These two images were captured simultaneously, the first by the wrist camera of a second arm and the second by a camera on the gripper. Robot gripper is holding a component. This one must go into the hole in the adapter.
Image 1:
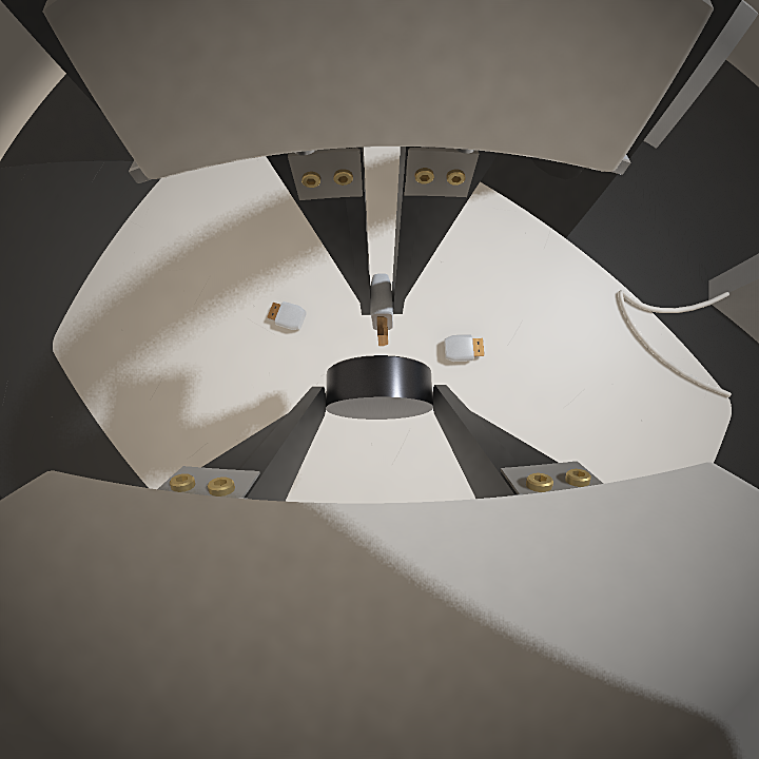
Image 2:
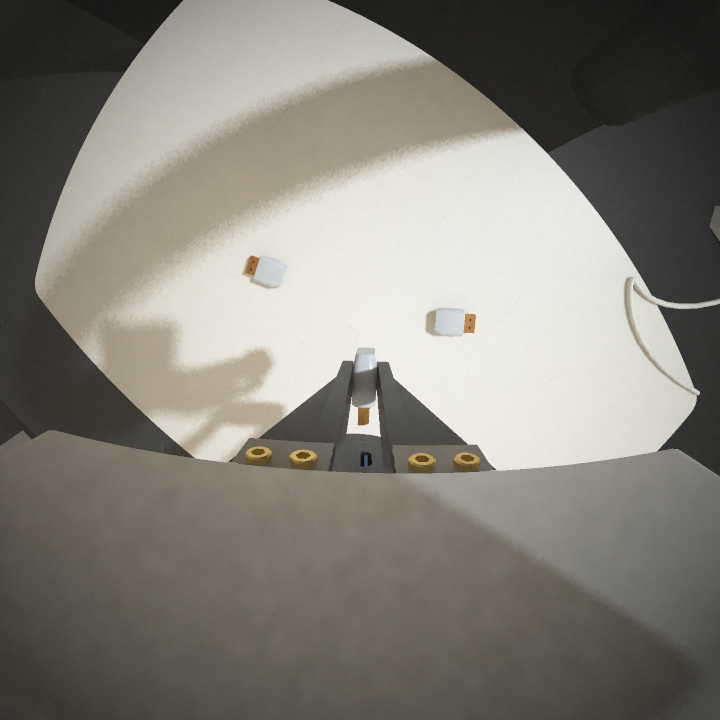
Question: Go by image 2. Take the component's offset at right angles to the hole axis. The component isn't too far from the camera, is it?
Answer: Yes, it is.
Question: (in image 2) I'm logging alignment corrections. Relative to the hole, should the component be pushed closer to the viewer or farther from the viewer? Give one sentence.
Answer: It should be pushed closer to the viewer.
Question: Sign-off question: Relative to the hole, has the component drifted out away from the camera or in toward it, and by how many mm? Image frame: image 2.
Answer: Out away from the camera, 7.3 mm
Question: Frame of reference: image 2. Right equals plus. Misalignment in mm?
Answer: -1.8 mm
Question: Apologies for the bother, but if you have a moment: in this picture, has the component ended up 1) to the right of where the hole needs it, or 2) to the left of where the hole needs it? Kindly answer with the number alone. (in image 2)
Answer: 2
